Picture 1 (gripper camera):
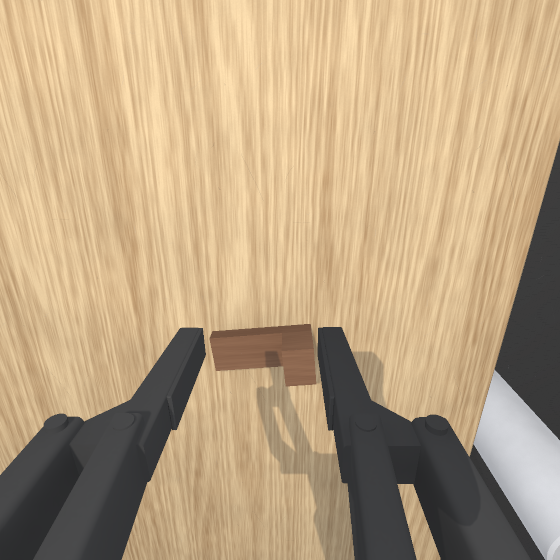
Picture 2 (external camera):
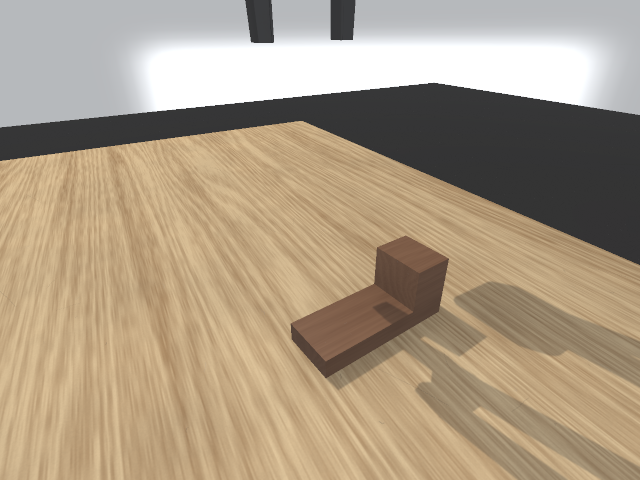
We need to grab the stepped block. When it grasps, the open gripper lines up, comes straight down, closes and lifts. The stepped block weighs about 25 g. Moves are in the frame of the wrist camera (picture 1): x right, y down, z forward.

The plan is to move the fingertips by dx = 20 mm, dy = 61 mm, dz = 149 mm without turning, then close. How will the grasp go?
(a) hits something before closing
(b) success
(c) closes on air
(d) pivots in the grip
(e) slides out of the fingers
c

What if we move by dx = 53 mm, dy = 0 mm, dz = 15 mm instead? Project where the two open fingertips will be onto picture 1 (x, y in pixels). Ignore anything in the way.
(346, 334) and (447, 334)

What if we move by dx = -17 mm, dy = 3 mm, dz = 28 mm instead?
(179, 337) and (271, 336)

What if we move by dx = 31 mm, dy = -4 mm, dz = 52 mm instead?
(287, 315) and (367, 314)

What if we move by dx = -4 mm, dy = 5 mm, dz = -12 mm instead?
(183, 364) and (308, 364)

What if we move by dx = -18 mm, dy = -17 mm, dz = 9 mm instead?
(162, 293) and (267, 292)

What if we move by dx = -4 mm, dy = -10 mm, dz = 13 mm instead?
(200, 311) and (302, 310)

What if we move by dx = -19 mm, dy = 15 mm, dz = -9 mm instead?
(141, 390) and (262, 390)

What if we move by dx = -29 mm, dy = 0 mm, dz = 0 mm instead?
(123, 341) and (235, 341)
